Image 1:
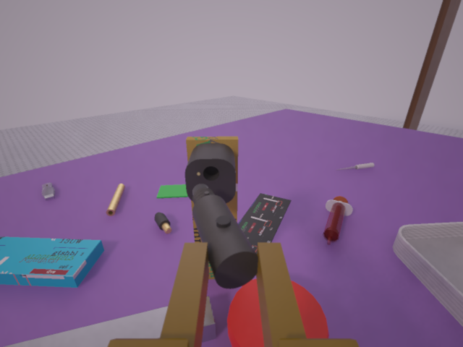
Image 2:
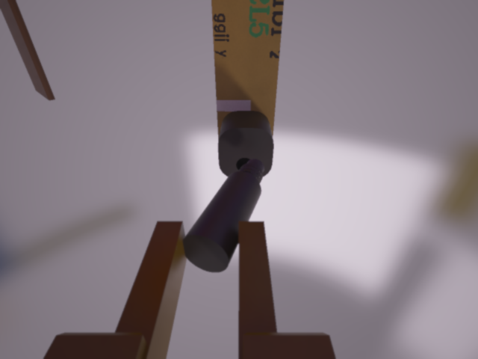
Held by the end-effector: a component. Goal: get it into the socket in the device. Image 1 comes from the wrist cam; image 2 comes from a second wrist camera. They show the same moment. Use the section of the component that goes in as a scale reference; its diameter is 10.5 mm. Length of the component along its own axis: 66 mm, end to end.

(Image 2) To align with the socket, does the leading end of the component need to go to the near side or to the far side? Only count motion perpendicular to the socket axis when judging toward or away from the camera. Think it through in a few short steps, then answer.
Image 2: tip at x=255, y=166, socket at x=244, y=165
Image 1: tip at x=200, y=190, socket at x=211, y=173
Let g be the gap along the axis, d the offset away from image 2's camera, and s the offset to the right in image 2
s ≈ 6.5 mm
In image 2 it looks 0.8 mm out along the axis: 0.5 g + 0.86 d - 0.04 s = 0.8
In image 1 it looks 11.5 mm out along the axis: 0.44 g - 0.88 d + 0.19 s = 11.5
Solving: g = 11.9 mm, d = -5.7 mm
Answer: far side
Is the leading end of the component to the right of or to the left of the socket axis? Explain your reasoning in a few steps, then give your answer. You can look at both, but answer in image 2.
Tip at x=255, y=166, socket at x=244, y=165
Gap along the axis ≈ 12.0 mm
Pushed straight in, it lands at x=254, y=156
Its miss has a component of 10.5 px right
Scale that way ≈ 1.63 px/mm
Offset = 10.5 / 1.63 = 6.4 mm
Answer: right
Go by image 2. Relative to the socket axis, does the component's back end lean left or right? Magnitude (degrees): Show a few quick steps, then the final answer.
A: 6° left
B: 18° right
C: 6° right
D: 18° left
Tip at x=255, y=166
50 mm back along its center line: x=221, y=225
If it were straight, that would be at x=260, y=229
The difference has a component of 38.6 px left
At about 2.46 px/mm, that's 38.6 / 2.46 = 15.7 mm
Its back end leans asin(15.7 / 50) = 18° that way, so its tip points right
Answer: D
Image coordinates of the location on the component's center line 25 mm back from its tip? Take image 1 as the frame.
x=210, y=213
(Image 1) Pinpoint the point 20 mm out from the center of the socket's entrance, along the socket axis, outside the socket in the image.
x=209, y=188
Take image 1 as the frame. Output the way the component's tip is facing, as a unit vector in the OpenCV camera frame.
[-0.33, -0.41, 0.85]
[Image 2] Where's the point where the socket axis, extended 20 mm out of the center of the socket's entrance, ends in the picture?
x=244, y=183
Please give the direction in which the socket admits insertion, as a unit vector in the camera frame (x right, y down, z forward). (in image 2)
[0.02, -0.55, 0.84]
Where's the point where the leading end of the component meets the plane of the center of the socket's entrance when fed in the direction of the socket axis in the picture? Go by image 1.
x=202, y=181
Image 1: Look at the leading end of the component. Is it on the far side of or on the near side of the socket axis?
far side
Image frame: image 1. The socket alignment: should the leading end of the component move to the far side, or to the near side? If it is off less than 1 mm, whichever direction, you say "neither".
near side
